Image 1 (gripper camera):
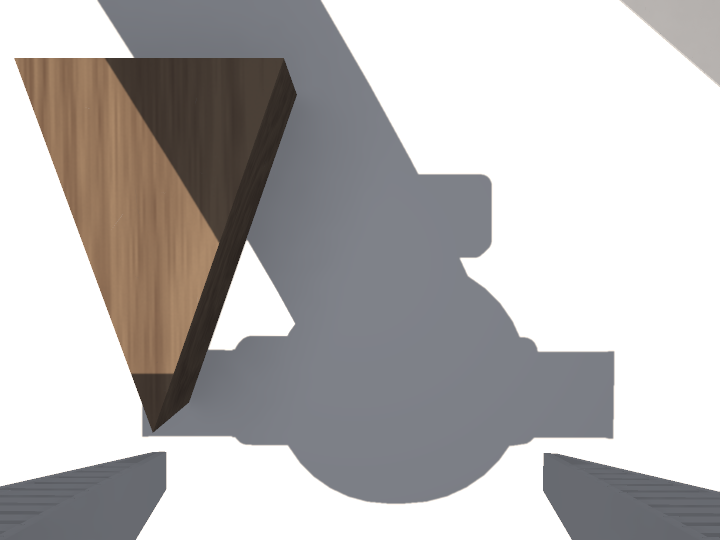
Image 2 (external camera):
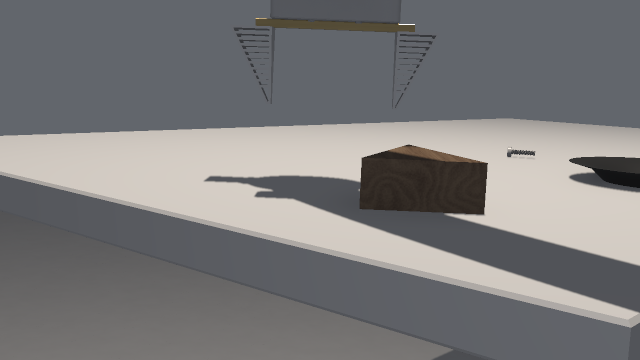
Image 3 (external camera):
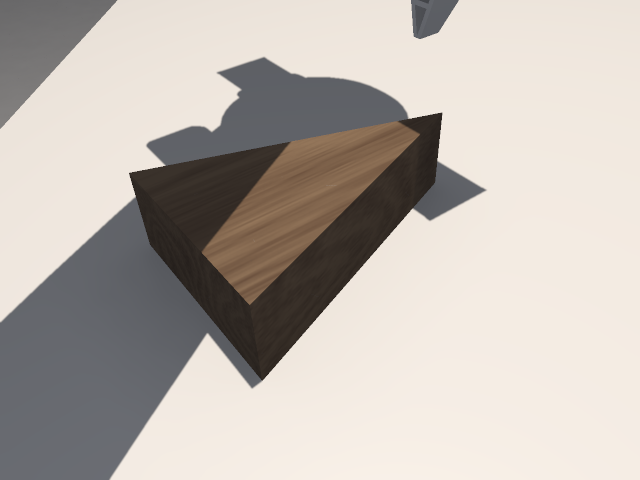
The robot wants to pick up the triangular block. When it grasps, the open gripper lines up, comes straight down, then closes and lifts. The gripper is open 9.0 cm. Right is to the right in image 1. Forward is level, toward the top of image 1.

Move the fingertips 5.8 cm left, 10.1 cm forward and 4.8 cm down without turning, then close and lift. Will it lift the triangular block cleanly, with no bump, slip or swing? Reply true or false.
true

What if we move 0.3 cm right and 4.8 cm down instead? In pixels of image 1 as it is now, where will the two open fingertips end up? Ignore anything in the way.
[228, 410] and [497, 412]

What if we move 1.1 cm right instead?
[213, 470] and [589, 471]
